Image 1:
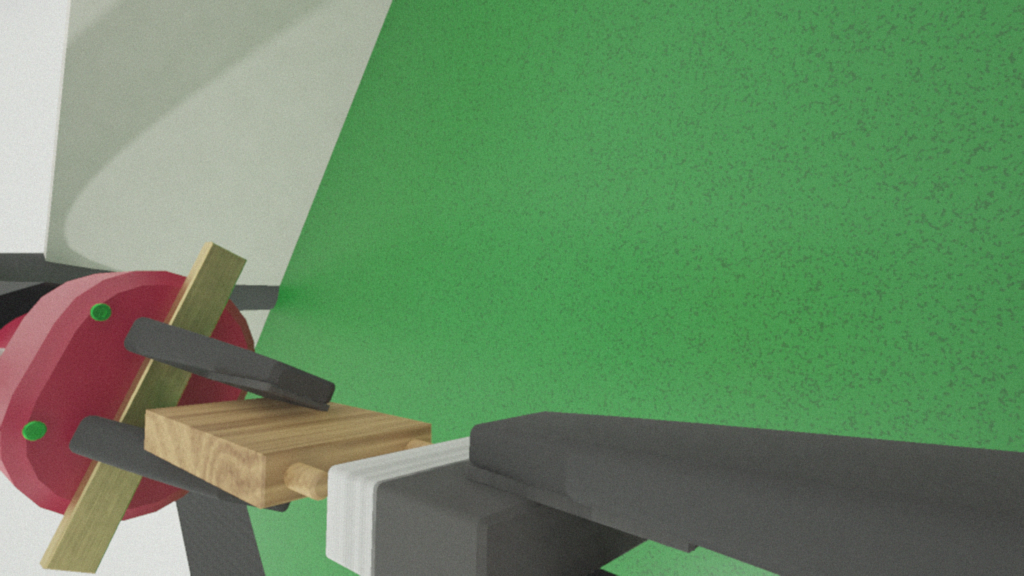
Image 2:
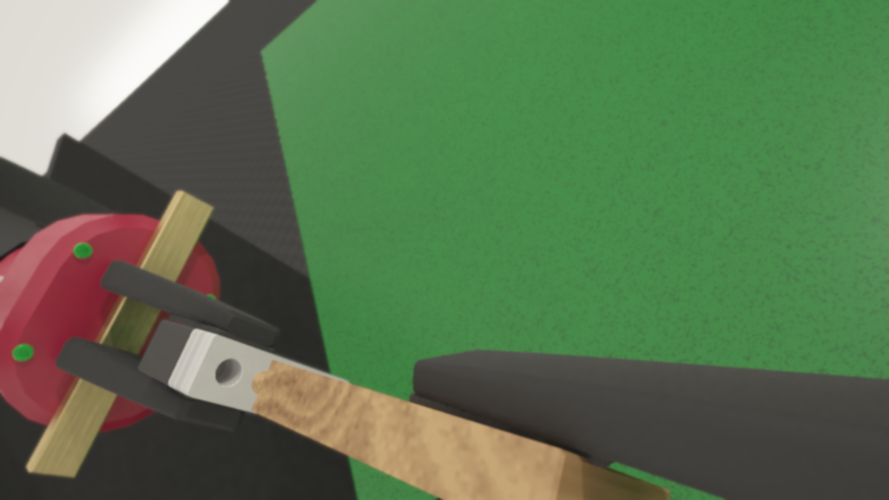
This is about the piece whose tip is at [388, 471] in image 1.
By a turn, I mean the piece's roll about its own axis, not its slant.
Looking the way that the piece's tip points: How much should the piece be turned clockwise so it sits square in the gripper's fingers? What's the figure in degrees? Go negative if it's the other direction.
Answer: -23

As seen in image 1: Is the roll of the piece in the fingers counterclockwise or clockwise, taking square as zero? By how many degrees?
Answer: counterclockwise, 23°

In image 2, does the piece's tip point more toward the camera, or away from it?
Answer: away

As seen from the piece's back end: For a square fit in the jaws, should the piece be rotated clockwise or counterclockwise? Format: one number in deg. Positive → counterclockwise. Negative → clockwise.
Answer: 23
